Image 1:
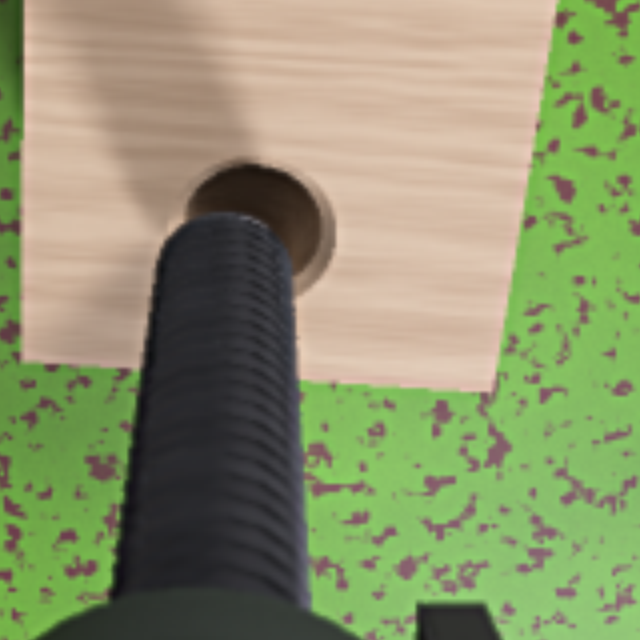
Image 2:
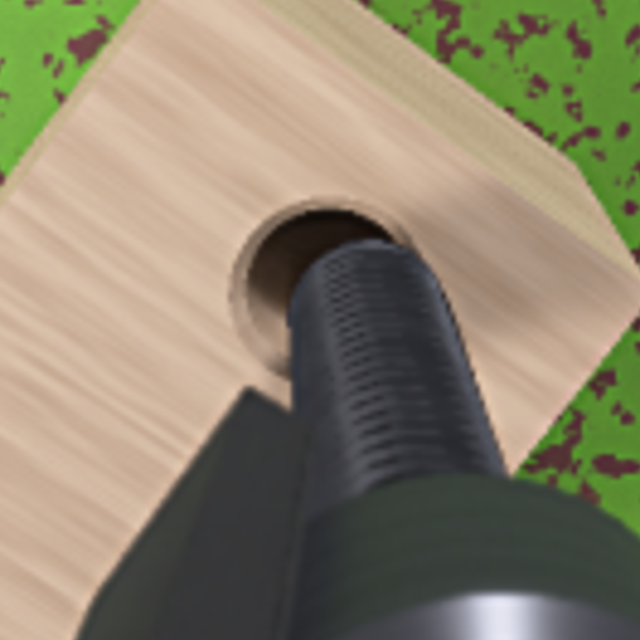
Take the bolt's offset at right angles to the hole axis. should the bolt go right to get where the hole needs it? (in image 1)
yes
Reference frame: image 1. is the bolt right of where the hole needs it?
no
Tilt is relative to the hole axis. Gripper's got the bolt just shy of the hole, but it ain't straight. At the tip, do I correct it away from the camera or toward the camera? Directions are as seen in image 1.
Away
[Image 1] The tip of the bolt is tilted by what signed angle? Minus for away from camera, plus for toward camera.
+2°
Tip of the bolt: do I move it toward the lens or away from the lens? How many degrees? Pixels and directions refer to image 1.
Away from the lens, 2°
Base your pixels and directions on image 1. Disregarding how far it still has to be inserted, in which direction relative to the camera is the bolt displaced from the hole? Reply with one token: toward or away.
away
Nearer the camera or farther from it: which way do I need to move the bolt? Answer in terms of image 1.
Nearer the camera.
